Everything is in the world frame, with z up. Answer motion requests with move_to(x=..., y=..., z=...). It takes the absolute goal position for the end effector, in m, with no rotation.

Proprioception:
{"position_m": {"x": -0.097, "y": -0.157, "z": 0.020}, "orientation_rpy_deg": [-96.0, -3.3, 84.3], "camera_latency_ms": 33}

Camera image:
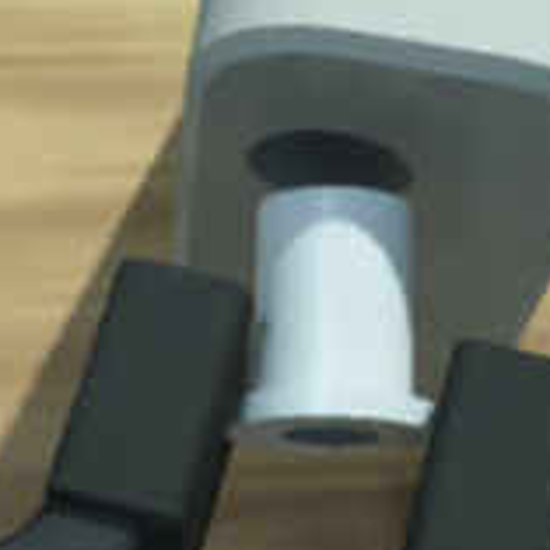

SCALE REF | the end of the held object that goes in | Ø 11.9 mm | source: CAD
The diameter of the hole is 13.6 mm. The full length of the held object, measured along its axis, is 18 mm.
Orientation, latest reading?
[-96.0, -3.3, 84.3]
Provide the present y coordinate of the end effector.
-0.157
